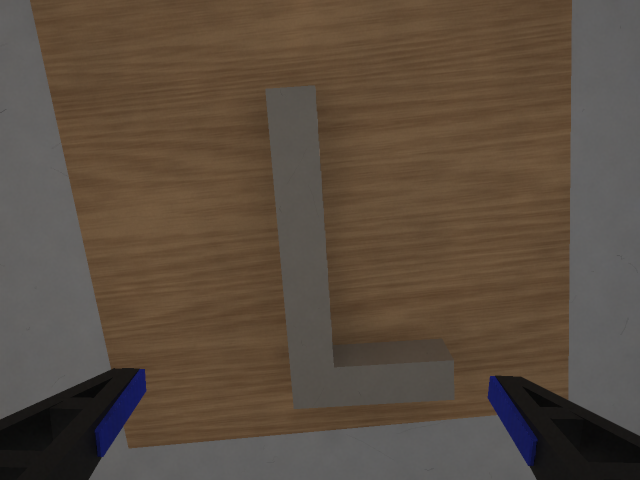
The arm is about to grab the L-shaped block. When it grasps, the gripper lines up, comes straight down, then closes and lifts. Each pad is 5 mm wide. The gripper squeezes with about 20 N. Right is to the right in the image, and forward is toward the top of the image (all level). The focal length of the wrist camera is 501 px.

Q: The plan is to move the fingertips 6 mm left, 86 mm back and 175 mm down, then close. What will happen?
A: A finger hits the L-shaped block on the way in.

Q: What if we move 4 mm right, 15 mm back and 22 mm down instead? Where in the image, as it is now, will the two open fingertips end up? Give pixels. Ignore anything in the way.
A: (199, 390) and (469, 395)

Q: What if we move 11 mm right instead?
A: (205, 379) and (548, 386)
